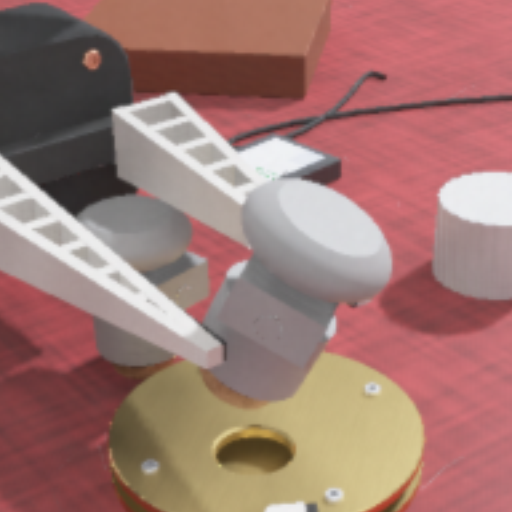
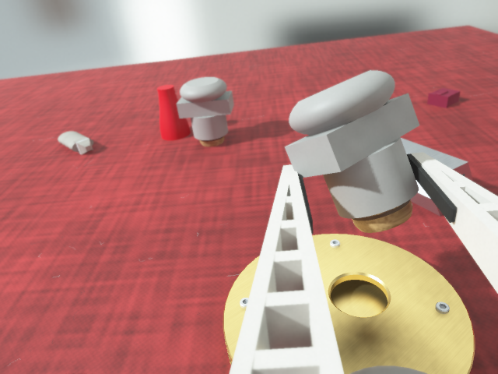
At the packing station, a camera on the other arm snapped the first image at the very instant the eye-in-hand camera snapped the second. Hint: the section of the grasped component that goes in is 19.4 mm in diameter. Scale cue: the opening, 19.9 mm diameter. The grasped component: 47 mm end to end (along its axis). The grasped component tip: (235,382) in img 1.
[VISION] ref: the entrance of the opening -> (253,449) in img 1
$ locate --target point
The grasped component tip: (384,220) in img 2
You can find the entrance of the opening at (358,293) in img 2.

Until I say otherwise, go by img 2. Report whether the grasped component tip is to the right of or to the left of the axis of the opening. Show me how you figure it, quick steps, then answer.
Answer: Leading end at (384,220), opening at (358,293)
Gap along the axis ≈ 26.5 mm
Pushed straight in, it lands at (380,279)
Its miss has a component of 20.4 px right
Scale that way ≈ 2.94 px/mm
Offset = 20.4 / 2.94 = 6.9 mm
=> right
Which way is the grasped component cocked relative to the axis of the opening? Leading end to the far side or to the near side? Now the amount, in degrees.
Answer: 15 degrees to the near side
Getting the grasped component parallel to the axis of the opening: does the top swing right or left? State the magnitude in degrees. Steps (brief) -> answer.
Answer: Leading end at (384,220)
30 mm back along its center line: (352,136)
If it were straight, that would be at (391,136)
The difference has a component of 39.6 px left
At about 3.44 px/mm, that's 39.6 / 3.44 = 11.5 mm
Its top leans asin(11.5 / 30) = 23° that way, so its leading end points right
=> 23 degrees right
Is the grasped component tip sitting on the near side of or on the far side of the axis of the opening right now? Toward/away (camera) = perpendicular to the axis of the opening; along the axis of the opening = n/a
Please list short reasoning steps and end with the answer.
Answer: Img 2: leading end at (384,220), opening at (358,293)
Img 1: leading end at (235,382), opening at (253,449)
Let g be the gap along the axis, d the offset away from img 2's camera, and s the offset to the right in img 2
s ≈ 6.9 mm
In img 2 it looks 24.1 mm out along the axis: 0.69 g + 0.72 d - 0.02 s = 24.1
In img 1 it looks 15.4 mm out along the axis: 0.8 g - 0.56 d - 0.19 s = 15.4
Solving: g = 26.6 mm, d = 8.2 mm
=> far side
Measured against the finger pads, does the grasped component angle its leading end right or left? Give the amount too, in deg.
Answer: 17 degrees right
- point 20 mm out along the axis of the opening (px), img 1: (252,382)
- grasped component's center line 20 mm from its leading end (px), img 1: (272,317)
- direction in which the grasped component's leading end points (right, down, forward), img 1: [-0.42, 0.61, 0.67]
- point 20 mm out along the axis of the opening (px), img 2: (360,249)
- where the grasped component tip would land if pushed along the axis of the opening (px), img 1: (238,474)
